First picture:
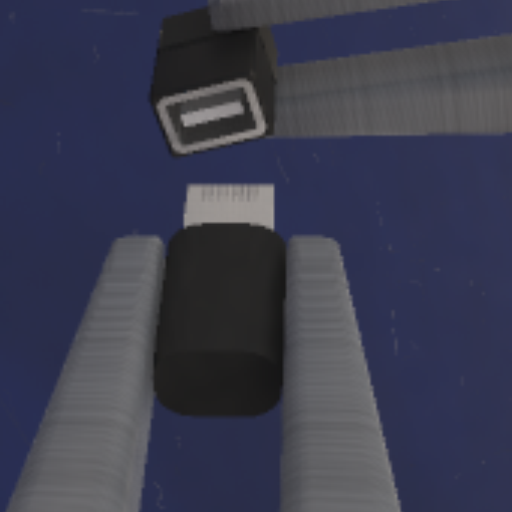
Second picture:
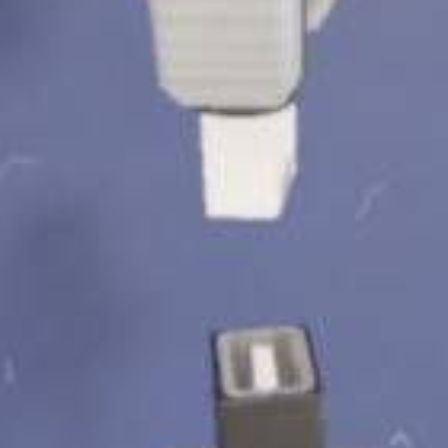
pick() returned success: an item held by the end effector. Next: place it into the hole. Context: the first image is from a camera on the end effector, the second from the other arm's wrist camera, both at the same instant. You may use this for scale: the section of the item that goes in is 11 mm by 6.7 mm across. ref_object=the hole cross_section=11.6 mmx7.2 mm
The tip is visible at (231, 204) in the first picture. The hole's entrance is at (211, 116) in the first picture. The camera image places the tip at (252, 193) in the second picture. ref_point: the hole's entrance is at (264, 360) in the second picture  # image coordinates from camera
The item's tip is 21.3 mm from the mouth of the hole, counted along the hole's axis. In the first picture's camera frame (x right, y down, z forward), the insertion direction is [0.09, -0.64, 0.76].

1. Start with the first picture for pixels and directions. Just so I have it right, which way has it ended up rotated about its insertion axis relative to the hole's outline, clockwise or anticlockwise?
Clockwise
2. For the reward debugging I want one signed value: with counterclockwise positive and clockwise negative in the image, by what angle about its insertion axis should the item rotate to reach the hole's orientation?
15°
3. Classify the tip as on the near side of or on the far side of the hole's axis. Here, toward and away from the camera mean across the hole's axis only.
near side
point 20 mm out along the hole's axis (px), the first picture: (202, 200)
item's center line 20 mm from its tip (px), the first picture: (223, 304)
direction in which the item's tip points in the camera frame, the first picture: [0.09, -0.64, 0.76]
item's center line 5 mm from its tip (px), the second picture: (250, 145)
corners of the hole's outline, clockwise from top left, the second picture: (227, 337), (292, 332), (303, 385), (235, 391)
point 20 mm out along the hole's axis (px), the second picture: (257, 189)
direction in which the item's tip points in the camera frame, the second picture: [0.06, 0.81, 0.59]
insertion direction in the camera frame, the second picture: [0.06, 0.81, 0.59]
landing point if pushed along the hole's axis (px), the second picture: (260, 379)
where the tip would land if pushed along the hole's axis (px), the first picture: (238, 115)
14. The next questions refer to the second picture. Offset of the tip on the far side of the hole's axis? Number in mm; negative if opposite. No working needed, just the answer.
-3.8
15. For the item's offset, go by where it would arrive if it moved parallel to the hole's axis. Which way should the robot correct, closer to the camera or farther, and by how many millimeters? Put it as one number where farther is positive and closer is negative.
+3.8 mm
